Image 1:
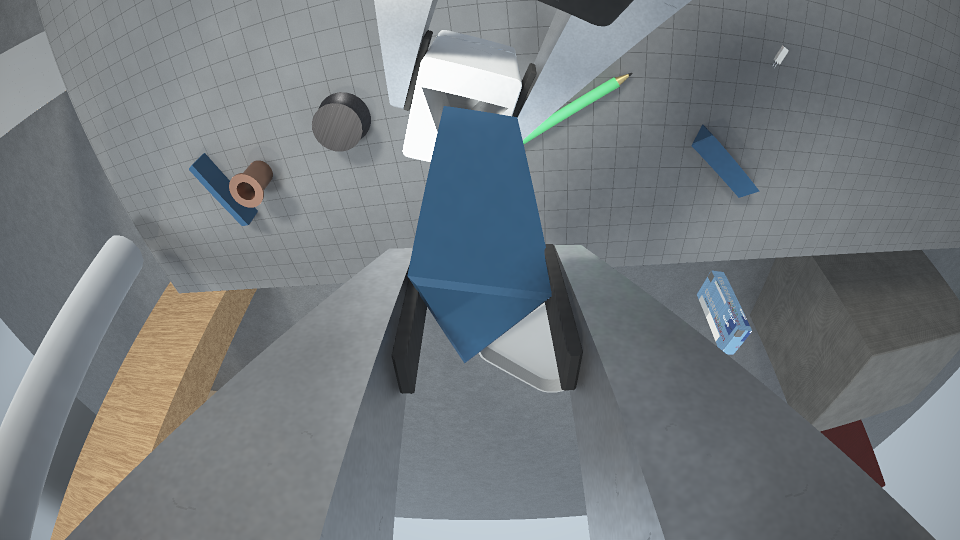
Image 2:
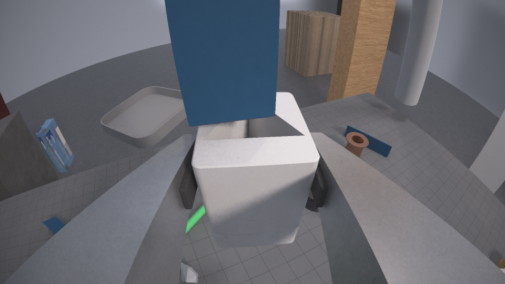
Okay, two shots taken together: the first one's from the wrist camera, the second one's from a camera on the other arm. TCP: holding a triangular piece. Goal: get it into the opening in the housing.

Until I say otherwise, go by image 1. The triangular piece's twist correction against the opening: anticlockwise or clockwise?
The twist correction is clockwise.
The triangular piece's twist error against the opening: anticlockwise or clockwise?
The twist error is anticlockwise.
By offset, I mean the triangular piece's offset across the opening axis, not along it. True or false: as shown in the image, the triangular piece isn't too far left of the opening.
True
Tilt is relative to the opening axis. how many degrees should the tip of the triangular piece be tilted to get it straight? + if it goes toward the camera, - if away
+3°
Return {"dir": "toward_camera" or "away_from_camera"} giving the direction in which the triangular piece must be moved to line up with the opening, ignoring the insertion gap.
{"dir": "toward_camera"}
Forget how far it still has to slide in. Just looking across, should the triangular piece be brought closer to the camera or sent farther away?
closer
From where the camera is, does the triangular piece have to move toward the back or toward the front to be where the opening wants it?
front
